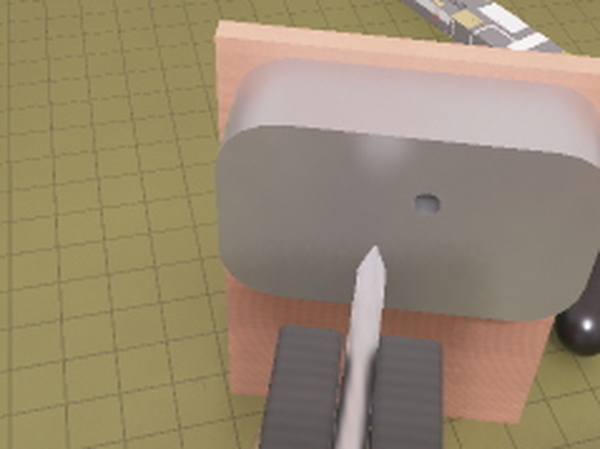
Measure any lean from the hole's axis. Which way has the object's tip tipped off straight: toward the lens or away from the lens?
Away from the lens, by 11.9°.

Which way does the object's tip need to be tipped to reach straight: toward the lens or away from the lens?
Toward the lens, by 11.9°.

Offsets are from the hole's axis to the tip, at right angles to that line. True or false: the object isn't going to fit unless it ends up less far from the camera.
True

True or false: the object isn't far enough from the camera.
False

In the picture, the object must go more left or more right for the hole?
More right
